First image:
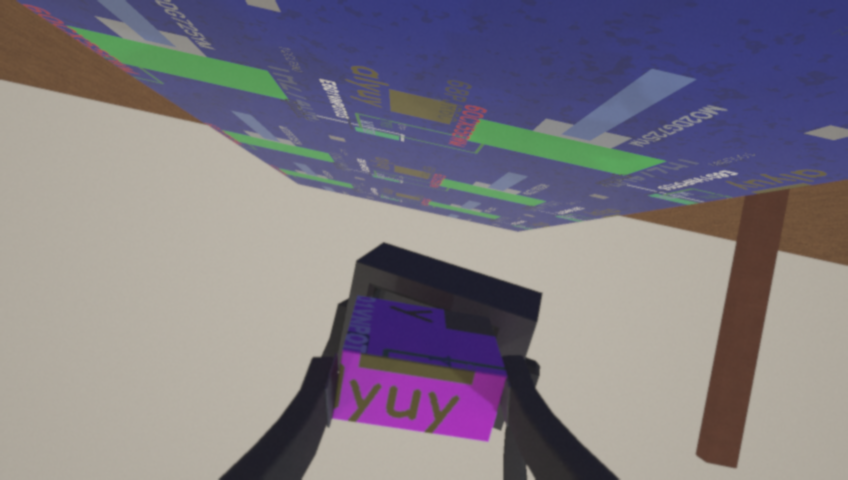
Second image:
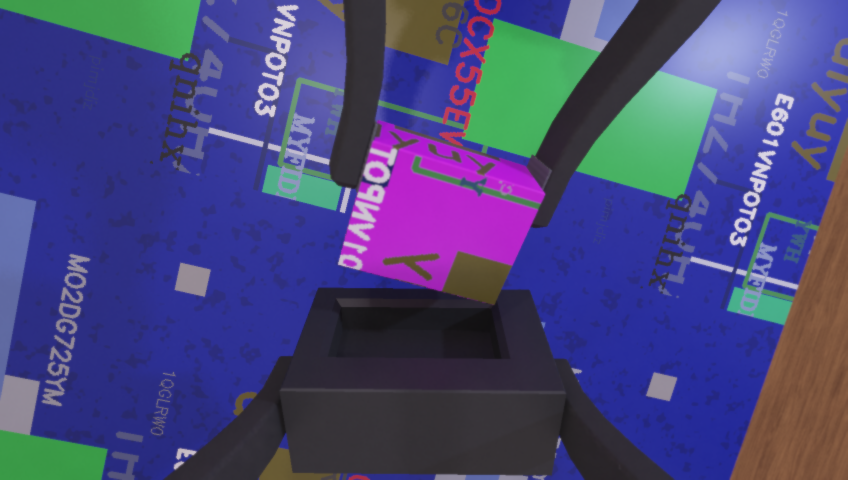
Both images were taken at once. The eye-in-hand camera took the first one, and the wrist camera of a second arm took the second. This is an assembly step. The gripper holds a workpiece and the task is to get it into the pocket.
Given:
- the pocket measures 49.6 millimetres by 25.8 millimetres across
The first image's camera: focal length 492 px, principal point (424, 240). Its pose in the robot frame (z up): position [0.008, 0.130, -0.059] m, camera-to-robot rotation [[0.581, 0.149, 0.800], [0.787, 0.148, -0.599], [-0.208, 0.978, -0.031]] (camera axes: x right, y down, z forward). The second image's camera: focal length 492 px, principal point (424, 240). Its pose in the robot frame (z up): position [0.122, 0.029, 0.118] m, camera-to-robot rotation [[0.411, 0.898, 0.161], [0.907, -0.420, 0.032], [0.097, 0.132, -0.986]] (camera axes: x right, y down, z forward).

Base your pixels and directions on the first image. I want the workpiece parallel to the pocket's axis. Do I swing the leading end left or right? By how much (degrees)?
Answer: Right, 17°
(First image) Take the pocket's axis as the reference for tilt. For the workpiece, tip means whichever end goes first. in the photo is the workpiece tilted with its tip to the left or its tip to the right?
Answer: left
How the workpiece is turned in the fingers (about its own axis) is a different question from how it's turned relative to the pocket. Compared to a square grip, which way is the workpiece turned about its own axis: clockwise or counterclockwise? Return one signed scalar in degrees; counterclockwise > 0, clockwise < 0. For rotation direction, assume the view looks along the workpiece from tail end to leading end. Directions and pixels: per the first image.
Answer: -11
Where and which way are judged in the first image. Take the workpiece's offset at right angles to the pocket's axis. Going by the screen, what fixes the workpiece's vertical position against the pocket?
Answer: Bring it lower
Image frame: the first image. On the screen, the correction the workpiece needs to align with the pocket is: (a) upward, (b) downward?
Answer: (b) downward
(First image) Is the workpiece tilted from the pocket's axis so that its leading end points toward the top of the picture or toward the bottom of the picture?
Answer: Up
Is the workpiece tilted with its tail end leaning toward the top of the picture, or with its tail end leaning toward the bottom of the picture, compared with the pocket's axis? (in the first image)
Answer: Down
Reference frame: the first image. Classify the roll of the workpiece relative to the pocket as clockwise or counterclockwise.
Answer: Counterclockwise
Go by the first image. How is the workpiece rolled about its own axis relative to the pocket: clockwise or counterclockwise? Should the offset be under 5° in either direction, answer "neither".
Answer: neither
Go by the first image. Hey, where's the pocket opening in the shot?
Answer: (423, 337)
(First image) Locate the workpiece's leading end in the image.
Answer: (418, 334)
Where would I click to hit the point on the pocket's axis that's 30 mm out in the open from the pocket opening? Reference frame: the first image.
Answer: (398, 375)
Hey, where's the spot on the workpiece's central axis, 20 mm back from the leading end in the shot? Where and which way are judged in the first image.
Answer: (418, 365)
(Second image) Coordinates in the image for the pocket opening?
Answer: (415, 325)
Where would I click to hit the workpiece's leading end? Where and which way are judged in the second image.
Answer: (417, 266)
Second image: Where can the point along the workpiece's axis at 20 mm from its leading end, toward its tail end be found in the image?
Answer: (437, 209)
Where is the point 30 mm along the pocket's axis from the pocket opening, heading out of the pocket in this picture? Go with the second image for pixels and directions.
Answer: (415, 237)
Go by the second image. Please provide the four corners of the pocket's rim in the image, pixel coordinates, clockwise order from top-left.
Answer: (340, 301), (491, 303), (502, 354), (326, 352)
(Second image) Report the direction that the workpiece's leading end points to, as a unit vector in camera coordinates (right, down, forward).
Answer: [-0.31, 0.86, 0.42]
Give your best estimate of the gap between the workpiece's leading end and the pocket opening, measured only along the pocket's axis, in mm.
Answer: 16 mm
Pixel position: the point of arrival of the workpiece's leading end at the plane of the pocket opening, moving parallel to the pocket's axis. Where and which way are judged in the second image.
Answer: (417, 309)
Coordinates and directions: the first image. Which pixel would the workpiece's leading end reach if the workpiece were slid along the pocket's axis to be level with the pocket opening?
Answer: (429, 318)
